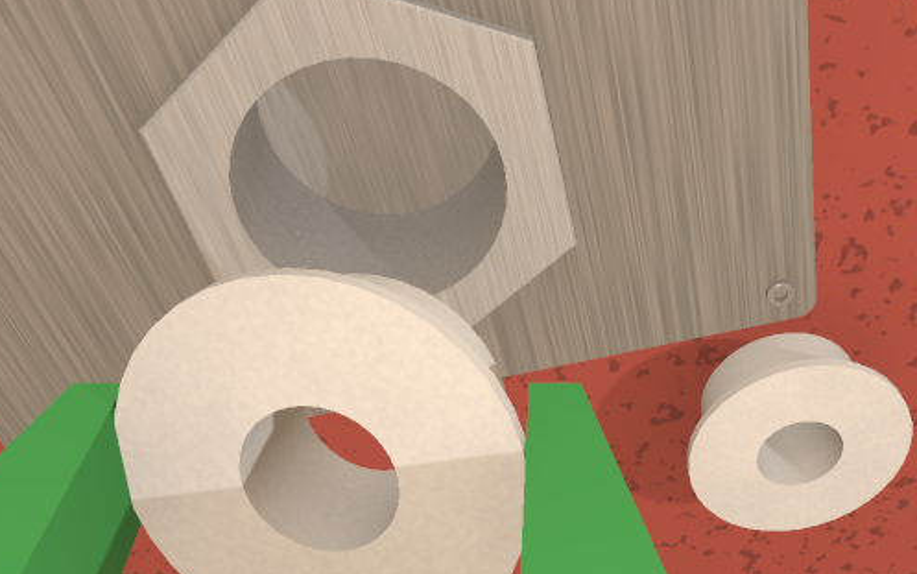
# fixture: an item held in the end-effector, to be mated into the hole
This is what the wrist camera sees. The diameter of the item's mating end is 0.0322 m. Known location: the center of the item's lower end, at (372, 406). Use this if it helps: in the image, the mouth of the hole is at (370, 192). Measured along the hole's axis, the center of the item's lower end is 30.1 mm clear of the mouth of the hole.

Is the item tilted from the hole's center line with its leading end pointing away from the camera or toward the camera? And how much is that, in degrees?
away, 12°

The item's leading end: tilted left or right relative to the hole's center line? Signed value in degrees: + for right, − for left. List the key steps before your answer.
Leading end at (372, 406)
10 mm back along its center line: (343, 446)
If it were straight, that would be at (367, 466)
The difference has a component of 25.7 px left
At about 9.43 px/mm, that's 25.7 / 9.43 = 2.7 mm
Its back end leans asin(2.7 / 10) = 16° that way, so its leading end points right
=> 16

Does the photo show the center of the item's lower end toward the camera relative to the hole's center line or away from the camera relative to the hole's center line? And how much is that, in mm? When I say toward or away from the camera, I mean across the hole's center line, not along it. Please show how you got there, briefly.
Leading end at (372, 406), hole at (370, 192)
Gap along the axis ≈ 30.1 mm
Pushed straight in, it lands at (384, 265)
Its miss has a component of 70.4 px away from the camera
Scale that way ≈ 6.53 px/mm
Offset = 70.4 / 6.53 = 10.8 mm
=> away, 10.8 mm

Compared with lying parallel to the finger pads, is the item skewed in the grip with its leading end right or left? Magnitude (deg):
right, 9°
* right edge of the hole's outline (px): (505, 211)
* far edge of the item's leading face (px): (353, 518)
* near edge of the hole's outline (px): (382, 59)
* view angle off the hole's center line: 29°
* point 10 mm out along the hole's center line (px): (366, 232)
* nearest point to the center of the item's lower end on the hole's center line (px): (355, 328)
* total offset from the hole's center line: 11.1 mm
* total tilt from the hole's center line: 20°
